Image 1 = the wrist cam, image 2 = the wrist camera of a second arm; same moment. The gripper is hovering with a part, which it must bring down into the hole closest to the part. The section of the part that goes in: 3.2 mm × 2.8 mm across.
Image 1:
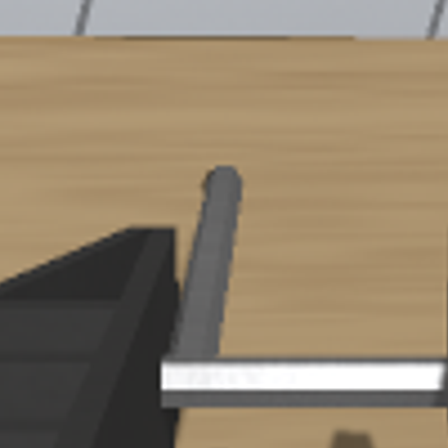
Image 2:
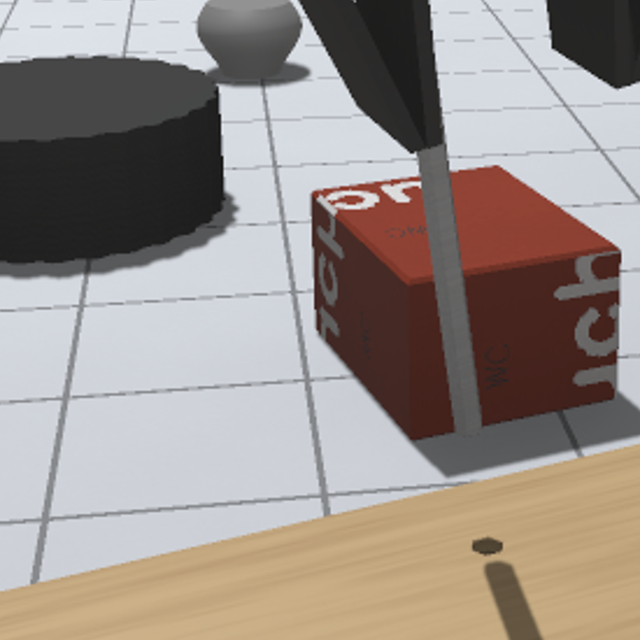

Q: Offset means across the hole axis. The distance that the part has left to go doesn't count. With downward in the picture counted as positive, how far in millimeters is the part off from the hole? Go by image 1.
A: -2.4 mm
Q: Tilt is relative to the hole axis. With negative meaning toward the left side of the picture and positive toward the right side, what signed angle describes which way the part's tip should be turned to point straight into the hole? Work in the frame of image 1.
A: -9°
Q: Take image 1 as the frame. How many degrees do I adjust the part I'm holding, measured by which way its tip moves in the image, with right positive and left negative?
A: -9°
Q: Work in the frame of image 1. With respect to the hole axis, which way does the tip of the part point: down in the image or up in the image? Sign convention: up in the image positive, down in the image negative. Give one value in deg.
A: 6
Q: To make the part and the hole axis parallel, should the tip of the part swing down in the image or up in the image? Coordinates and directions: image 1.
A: down
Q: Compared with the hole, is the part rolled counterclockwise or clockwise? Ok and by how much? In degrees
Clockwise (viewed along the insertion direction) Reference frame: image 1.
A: Hard to tell from this view: probably between 3 degrees clockwise and 26 degrees counterclockwise. A closer look or another angle would help.
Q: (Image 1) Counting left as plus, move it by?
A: -1.0 mm
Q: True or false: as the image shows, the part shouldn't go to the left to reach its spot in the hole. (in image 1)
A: True
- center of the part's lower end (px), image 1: [225, 181]
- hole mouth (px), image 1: [219, 187]
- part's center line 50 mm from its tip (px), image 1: [190, 367]
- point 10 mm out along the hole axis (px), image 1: [232, 203]
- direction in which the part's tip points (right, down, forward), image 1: [0.00, -0.32, 0.95]
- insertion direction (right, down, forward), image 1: [-0.16, -0.22, 0.96]
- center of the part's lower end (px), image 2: [469, 429]
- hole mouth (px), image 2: [487, 545]
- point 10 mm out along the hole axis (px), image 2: [487, 463]
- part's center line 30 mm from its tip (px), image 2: [436, 182]
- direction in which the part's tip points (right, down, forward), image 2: [0.10, 0.88, 0.47]
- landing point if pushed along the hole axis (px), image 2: [469, 537]
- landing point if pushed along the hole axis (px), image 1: [208, 162]
